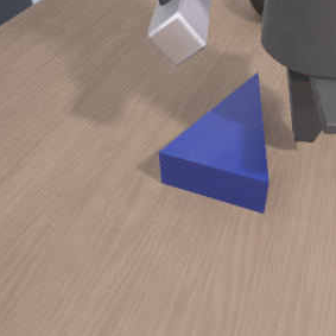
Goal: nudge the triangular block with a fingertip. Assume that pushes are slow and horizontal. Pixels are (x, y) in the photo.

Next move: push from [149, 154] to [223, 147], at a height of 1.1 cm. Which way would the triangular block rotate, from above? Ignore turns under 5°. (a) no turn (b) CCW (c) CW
b
